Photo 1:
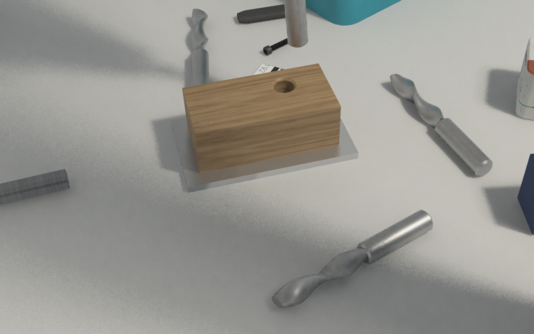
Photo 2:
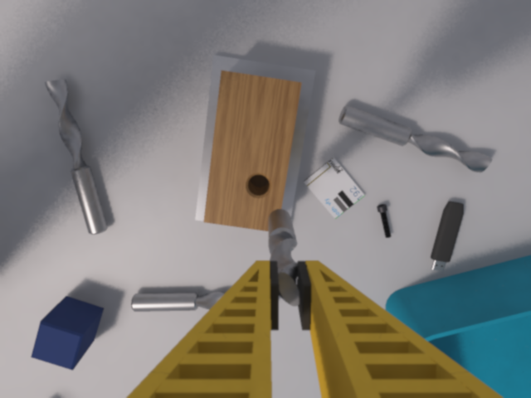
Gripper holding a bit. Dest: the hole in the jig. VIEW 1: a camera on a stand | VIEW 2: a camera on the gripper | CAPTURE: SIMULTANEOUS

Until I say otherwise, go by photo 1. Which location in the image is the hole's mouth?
[283, 85]
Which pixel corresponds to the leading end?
[298, 42]
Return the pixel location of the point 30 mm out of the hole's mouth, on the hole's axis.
[283, 41]
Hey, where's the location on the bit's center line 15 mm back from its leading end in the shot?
[296, 21]
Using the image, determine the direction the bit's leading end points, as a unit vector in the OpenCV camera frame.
[0.09, 0.70, 0.71]
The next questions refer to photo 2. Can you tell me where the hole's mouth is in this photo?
[258, 185]
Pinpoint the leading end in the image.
[279, 219]
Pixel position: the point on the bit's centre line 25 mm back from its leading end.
[281, 231]
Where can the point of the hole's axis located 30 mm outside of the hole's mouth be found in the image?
[257, 198]
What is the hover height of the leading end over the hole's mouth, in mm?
18.2
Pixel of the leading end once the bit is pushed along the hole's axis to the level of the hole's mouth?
[278, 210]
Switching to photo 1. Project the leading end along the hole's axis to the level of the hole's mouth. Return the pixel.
[298, 68]
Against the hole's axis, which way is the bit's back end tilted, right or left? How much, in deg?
4 degrees left
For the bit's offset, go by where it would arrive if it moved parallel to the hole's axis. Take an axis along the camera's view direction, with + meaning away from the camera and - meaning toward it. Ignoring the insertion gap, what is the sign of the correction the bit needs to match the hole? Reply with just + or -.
-
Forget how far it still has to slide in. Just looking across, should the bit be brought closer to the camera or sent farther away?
closer
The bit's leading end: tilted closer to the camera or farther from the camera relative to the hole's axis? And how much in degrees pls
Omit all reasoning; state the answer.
1 degree farther
